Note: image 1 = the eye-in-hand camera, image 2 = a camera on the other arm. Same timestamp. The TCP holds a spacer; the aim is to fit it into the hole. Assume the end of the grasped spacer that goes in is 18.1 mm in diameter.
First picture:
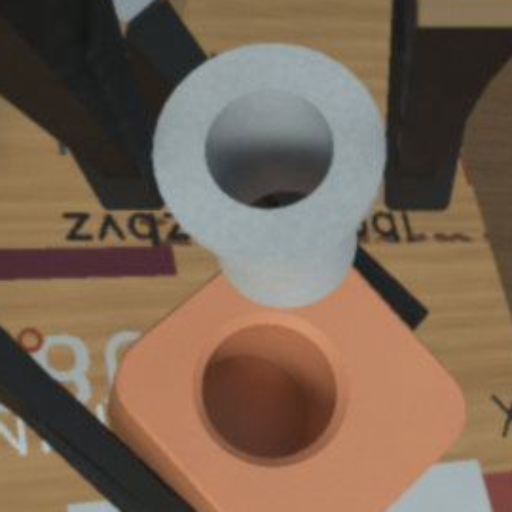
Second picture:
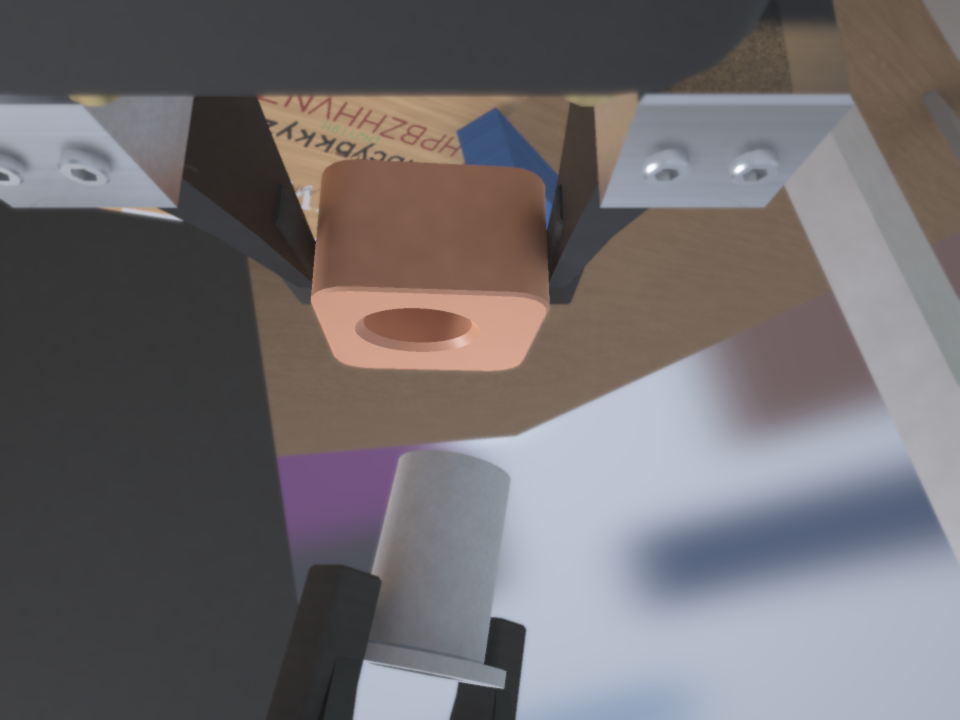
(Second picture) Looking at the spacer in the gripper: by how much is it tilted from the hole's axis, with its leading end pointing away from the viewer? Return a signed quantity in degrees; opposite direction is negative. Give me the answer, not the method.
+10.3
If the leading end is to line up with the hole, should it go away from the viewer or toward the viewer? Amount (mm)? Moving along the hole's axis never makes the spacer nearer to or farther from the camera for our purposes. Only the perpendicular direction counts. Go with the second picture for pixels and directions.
12 mm away
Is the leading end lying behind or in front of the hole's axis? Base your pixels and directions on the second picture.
in front
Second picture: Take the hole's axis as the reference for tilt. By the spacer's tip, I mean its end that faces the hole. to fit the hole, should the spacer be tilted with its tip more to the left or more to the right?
left
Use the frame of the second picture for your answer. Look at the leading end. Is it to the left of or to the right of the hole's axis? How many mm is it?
7 mm right
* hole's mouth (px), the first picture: [272, 388]
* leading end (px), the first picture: [286, 240]
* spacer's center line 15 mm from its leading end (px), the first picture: [278, 197]
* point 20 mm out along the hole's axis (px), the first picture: [299, 356]
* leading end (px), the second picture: [454, 471]
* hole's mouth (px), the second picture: [417, 332]
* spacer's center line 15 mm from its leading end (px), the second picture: [435, 568]
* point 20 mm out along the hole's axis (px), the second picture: [414, 436]
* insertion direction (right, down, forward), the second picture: [0.00, -0.95, 0.30]
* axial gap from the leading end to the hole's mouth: 28 mm
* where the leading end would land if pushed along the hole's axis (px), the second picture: [456, 308]
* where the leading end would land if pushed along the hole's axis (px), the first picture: [250, 300]
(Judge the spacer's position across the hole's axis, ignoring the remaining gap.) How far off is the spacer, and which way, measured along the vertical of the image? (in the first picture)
13 mm toward the top
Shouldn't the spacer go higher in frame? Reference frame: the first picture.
No
